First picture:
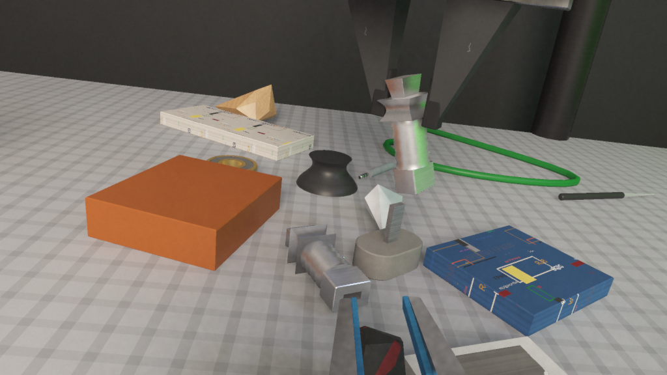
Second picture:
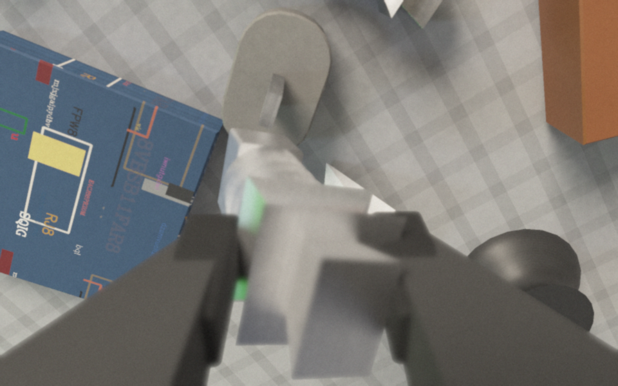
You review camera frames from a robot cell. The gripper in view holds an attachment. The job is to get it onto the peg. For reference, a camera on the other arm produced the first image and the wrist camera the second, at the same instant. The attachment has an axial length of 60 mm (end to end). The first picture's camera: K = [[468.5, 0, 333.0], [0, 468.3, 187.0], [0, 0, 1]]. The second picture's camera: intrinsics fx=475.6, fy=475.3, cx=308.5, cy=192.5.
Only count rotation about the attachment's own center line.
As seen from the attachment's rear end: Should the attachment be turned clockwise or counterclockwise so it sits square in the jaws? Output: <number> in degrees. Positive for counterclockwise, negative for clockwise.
13

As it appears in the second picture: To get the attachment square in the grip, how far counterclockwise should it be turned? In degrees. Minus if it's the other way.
13

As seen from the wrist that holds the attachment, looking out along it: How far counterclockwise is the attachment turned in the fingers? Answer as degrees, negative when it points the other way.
-13
